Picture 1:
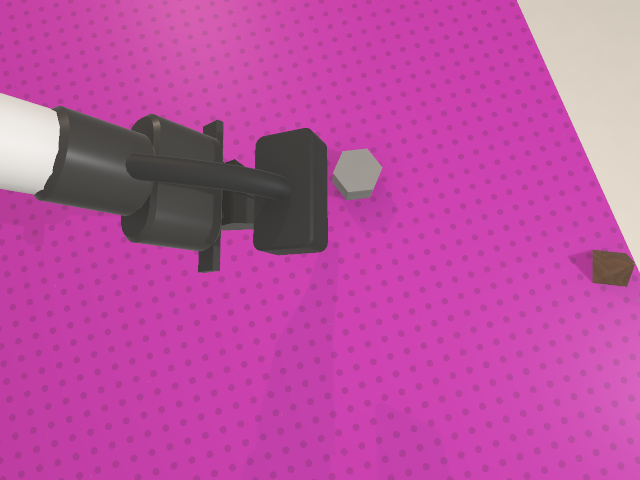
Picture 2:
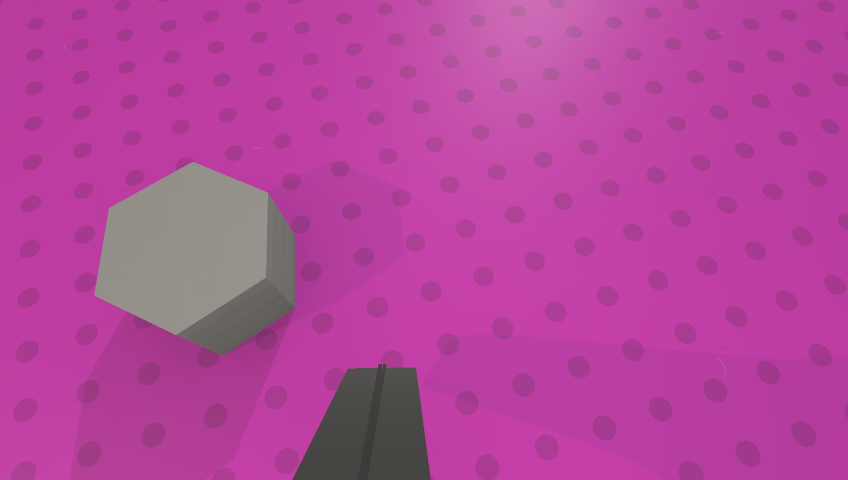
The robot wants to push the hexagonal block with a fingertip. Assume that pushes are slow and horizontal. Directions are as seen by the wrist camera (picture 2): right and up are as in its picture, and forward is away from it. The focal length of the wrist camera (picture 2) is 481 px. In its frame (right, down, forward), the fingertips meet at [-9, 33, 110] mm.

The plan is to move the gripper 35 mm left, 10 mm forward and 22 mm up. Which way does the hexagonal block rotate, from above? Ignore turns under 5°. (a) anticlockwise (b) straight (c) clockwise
b

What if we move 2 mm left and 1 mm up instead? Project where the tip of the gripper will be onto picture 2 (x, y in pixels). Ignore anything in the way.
[376, 382]
